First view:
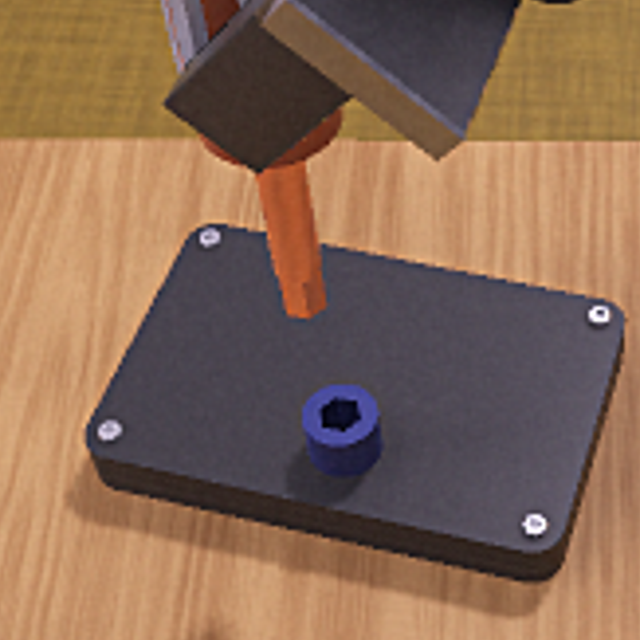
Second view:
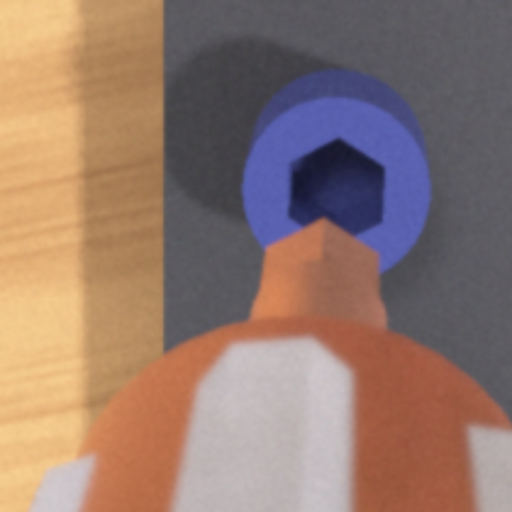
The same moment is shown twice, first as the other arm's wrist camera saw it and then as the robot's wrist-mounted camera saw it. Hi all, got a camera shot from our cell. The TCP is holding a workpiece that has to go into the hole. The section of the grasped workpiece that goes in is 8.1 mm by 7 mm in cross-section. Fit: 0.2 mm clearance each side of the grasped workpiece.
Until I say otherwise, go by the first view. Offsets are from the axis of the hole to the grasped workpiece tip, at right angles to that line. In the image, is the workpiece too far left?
Yes
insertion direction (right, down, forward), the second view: [-0.01, -0.45, 0.89]
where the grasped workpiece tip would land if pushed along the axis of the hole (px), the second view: (328, 158)
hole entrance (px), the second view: (336, 192)
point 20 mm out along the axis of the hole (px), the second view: (333, 264)
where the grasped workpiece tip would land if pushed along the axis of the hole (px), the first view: (326, 414)
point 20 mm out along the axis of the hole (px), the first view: (328, 348)
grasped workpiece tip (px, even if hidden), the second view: (321, 279)
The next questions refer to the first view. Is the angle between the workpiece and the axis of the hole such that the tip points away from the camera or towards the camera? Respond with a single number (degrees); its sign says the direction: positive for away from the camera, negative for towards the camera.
0
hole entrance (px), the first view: (340, 414)
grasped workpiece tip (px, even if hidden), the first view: (305, 303)
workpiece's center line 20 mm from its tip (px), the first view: (290, 224)
